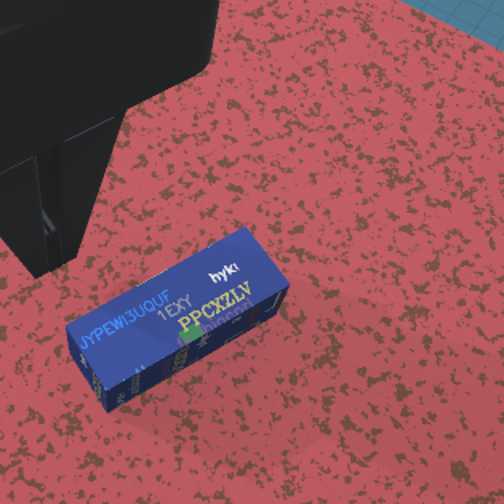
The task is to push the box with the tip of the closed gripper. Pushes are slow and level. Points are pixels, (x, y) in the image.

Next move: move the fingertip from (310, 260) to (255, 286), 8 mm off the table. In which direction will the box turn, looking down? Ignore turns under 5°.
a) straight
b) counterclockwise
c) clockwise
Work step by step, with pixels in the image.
In the image, it goes mostly left.
The center of mass is at (176, 320). Projected to the push's height, it's at (175, 324).
The push's line passes through the center of mass.
Pushing left, through the center of mass, slides it with almost no turn.
Answer: a
